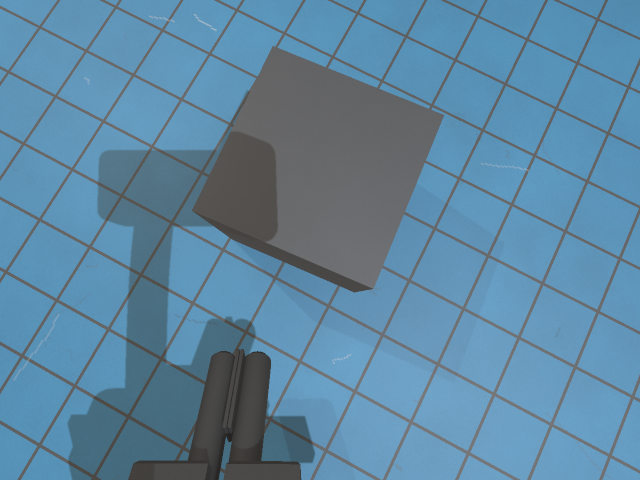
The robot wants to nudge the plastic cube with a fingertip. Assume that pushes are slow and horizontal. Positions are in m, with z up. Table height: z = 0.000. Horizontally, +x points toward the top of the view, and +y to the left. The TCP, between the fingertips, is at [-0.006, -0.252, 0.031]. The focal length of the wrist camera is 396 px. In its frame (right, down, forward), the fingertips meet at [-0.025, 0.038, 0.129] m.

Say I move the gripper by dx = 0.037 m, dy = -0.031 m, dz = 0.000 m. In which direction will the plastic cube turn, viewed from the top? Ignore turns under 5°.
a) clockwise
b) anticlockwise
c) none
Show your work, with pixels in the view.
The push goes from [242, 357] to [336, 244].
In the view, it goes mostly up.
The center of mass is at [319, 188].
The push's line passes right of the center of mass.
Pushing up, right of the center of mass, turns it counterclockwise.
Answer: b

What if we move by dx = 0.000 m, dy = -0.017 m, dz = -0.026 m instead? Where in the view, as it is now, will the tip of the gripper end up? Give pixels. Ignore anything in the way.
[297, 348]
